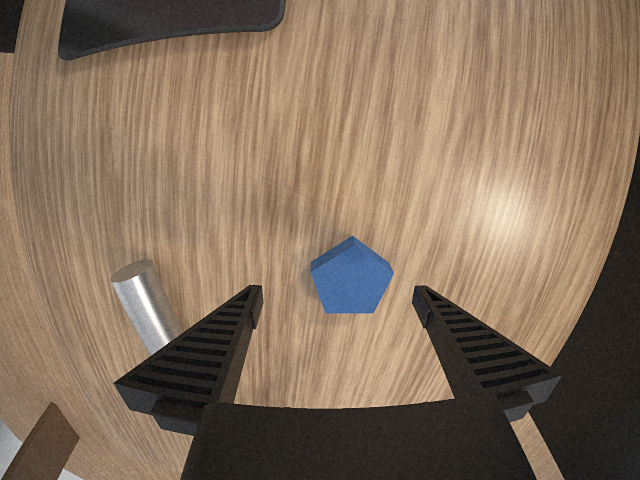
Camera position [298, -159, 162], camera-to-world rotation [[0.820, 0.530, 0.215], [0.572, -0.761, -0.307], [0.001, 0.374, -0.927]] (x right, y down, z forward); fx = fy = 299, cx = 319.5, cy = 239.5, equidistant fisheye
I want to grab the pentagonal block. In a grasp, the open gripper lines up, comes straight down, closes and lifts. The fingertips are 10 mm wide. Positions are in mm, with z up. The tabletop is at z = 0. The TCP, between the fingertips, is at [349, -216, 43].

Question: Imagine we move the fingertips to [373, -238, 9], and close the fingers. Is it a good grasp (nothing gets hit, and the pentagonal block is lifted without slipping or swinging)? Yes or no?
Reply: Yes

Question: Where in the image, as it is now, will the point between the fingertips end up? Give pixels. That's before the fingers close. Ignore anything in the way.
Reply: [347, 307]
